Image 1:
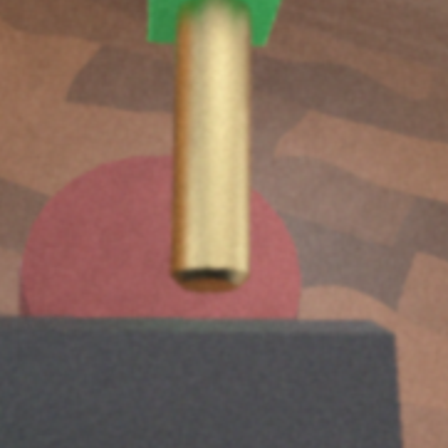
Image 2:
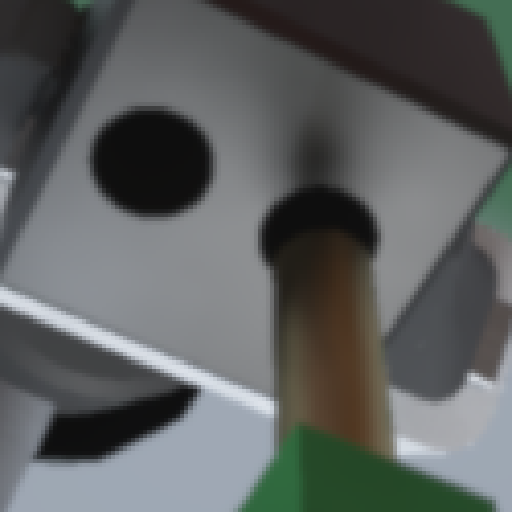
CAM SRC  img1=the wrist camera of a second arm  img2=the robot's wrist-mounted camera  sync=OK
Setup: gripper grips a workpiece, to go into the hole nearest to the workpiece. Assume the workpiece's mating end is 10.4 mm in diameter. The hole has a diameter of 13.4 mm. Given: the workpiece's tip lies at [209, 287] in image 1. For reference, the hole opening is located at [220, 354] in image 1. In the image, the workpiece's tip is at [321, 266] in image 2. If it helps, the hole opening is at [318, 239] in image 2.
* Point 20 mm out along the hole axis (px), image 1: [217, 204]
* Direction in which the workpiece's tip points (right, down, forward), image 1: [-0.04, 0.98, -0.20]
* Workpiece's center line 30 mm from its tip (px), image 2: [336, 458]
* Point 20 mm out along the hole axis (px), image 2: [325, 341]
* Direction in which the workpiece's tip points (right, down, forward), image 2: [-0.01, -0.56, 0.83]
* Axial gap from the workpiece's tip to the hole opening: 9.3 mm
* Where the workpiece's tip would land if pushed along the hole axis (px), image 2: [318, 223]
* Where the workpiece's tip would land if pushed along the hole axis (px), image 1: [210, 357]
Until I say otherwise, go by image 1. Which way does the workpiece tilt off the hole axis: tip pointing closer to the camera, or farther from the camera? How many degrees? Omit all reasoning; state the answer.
Farther, 1°
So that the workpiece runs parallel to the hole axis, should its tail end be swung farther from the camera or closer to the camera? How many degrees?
Farther, 1°
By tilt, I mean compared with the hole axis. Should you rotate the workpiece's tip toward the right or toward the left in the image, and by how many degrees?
Toward the right, 2°
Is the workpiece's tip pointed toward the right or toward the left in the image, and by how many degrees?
Toward the left, 2°
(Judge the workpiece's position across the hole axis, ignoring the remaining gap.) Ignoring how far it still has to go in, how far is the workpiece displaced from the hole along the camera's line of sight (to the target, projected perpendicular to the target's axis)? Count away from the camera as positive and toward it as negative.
+1.7 mm
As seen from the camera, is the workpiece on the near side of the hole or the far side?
far
